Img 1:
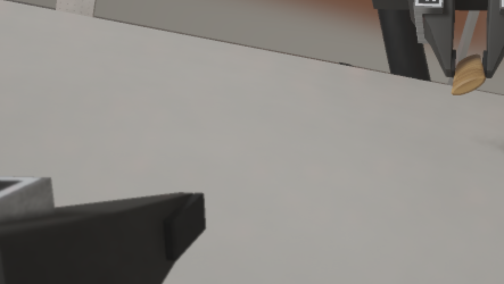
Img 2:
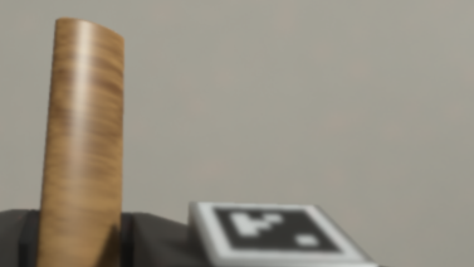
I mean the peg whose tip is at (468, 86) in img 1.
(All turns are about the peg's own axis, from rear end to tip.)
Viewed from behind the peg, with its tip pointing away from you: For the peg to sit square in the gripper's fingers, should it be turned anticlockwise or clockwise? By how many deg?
27° anticlockwise

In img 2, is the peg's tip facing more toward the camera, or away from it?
Away
